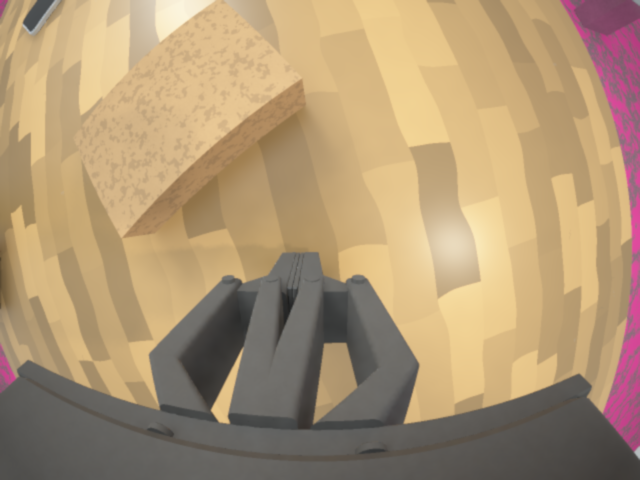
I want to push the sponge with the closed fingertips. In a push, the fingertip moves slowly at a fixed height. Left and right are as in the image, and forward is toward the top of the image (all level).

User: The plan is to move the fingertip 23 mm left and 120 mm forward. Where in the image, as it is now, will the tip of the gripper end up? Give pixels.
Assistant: (260, 43)

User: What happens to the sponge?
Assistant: It slides, and turns counterclockwise by about 40° (seen from above).
